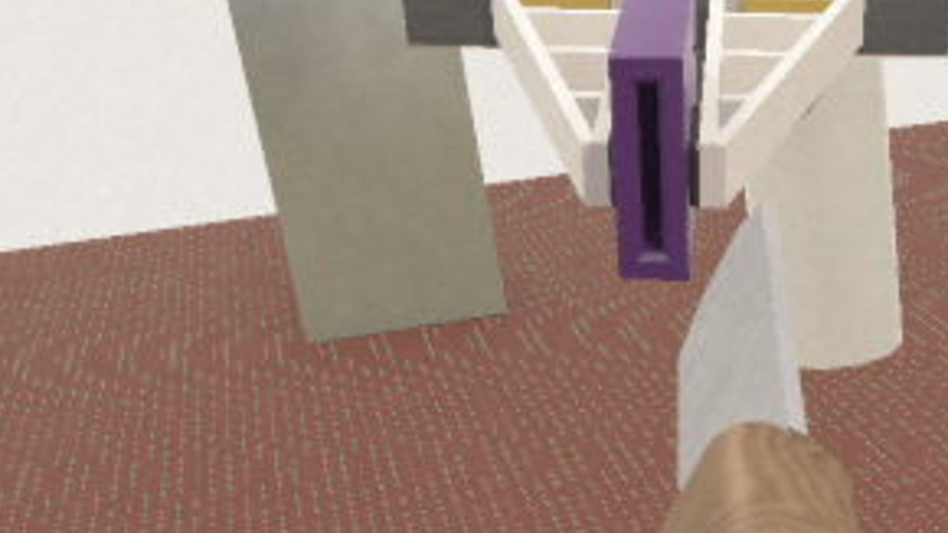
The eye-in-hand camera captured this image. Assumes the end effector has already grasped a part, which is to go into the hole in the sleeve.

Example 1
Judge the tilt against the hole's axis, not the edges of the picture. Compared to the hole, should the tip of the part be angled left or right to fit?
Right.
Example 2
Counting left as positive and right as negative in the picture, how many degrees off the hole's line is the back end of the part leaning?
-2°
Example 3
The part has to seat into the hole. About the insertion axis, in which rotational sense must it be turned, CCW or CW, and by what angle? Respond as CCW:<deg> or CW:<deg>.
CCW:28
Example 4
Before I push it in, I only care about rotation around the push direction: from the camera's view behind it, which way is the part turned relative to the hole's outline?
Clockwise
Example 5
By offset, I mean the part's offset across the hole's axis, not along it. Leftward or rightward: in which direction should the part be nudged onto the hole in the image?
Leftward
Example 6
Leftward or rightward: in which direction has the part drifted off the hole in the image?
Rightward
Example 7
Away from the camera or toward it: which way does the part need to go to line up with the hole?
toward
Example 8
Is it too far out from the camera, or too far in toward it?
Too far out from the camera, 1.9 mm.
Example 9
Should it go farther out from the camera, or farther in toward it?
Farther in toward the camera, 1.9 mm.
